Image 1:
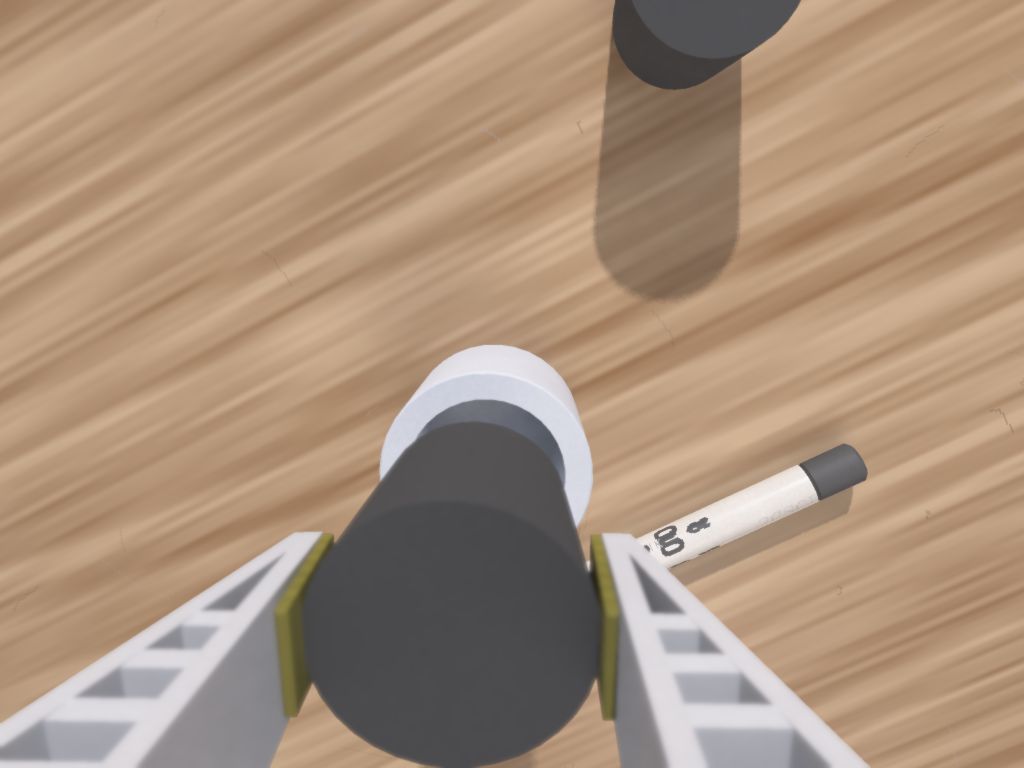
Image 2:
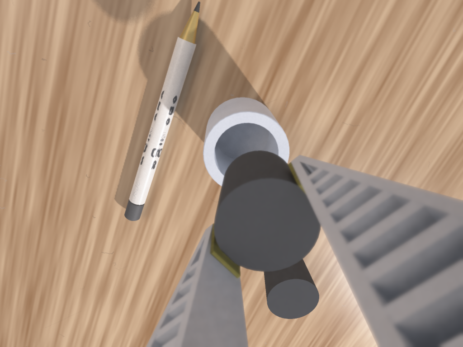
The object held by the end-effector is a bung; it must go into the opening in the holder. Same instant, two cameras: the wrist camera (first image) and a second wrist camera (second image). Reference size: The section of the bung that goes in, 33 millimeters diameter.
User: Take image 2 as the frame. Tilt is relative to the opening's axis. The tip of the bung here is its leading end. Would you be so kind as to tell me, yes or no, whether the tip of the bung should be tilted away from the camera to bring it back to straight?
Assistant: No

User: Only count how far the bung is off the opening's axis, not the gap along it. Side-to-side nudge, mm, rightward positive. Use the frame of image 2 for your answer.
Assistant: -2.1 mm

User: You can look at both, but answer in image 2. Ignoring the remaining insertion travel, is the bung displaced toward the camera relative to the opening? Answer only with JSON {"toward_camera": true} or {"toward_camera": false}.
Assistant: {"toward_camera": false}

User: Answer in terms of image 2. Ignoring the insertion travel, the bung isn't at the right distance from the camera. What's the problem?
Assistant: It's too far from the camera.

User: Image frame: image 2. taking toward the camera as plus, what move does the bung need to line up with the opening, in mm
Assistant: +3.8 mm
